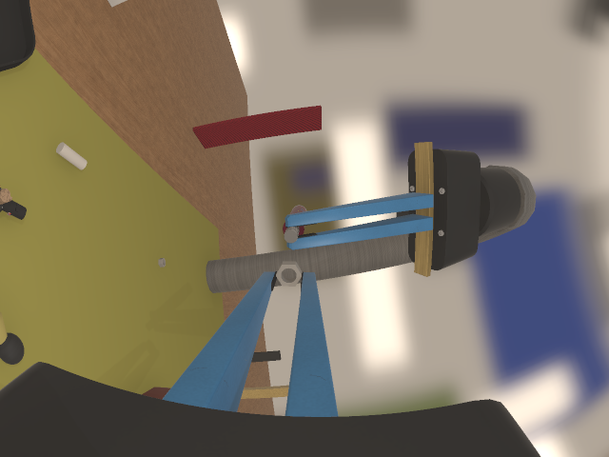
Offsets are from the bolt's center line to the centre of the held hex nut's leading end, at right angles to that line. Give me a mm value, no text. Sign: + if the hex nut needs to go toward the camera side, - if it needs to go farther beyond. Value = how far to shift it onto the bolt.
20.1
